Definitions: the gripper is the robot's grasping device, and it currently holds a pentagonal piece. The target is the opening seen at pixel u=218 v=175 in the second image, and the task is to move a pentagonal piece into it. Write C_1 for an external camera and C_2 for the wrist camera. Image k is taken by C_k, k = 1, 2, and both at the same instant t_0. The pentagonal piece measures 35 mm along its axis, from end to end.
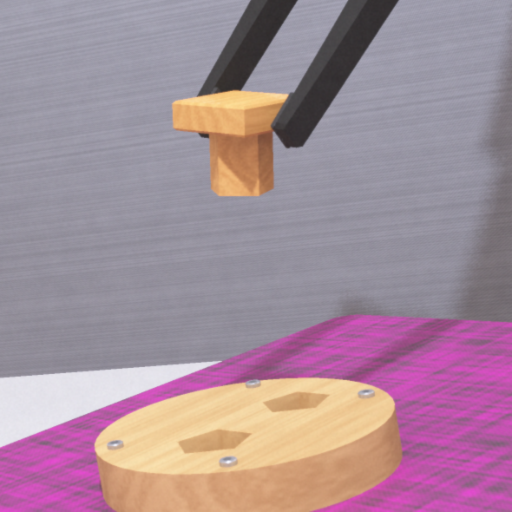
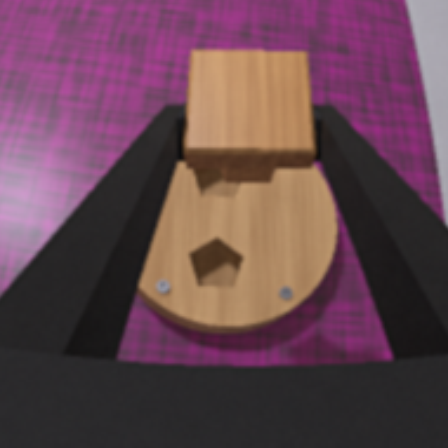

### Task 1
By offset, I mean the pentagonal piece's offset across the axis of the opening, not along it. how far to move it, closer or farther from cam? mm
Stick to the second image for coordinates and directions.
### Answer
farther, 36.2 mm

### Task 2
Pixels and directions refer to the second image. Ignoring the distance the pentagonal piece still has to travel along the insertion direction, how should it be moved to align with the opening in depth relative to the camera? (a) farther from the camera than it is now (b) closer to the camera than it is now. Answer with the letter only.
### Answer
a

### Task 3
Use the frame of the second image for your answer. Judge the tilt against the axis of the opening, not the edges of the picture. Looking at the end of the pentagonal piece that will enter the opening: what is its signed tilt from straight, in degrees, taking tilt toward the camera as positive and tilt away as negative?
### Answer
-4°

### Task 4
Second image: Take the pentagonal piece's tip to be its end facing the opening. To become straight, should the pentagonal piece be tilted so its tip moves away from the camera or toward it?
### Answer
It should be tilted so its tip moves toward the camera.

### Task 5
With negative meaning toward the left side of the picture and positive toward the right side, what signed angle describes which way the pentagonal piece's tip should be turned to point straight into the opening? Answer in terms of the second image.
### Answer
-8°
